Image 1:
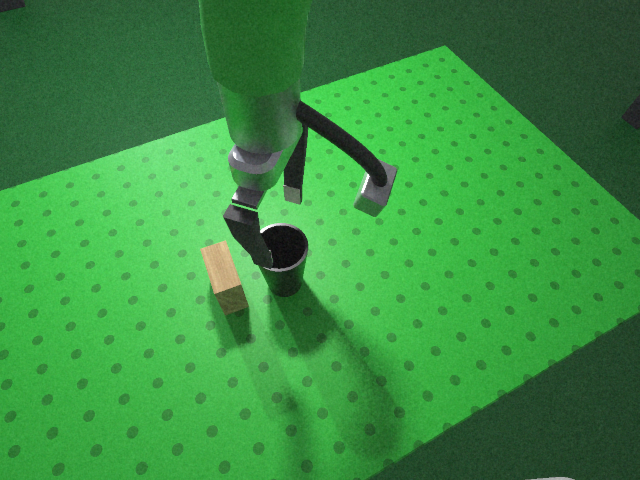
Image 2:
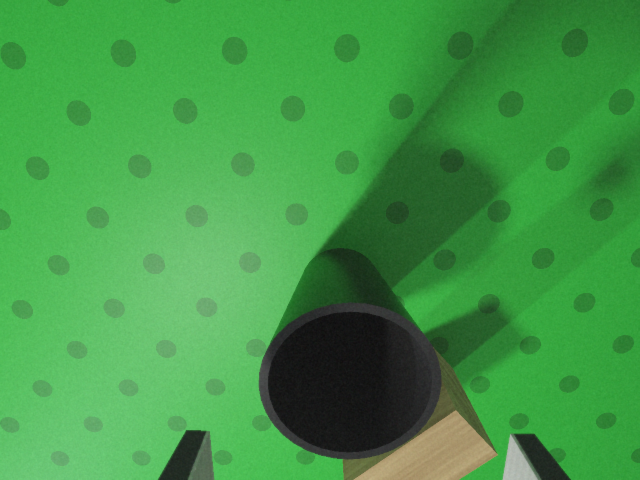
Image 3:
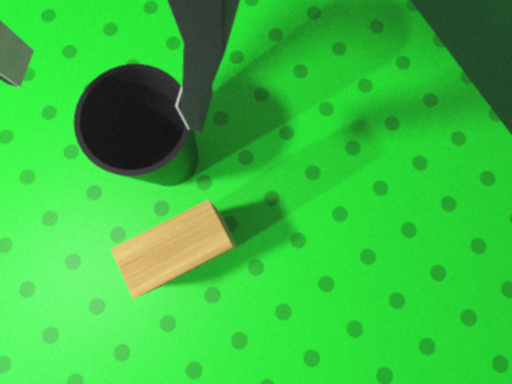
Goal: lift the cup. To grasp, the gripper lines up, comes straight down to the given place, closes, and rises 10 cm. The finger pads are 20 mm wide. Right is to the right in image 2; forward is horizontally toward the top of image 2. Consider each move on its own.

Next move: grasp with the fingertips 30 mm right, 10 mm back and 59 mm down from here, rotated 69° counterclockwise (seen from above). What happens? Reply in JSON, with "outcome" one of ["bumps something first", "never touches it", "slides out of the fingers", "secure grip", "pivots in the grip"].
{"outcome": "slides out of the fingers"}

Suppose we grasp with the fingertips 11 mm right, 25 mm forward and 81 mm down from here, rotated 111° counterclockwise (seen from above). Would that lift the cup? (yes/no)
no

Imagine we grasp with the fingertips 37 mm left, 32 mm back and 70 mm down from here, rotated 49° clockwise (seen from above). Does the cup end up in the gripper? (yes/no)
no

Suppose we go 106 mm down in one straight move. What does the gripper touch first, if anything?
Nothing

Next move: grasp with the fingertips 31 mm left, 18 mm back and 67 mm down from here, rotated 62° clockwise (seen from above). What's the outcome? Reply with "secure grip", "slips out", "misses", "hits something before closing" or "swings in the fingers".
slips out

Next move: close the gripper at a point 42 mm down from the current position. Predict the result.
It's held firmly, and lifts cleanly.
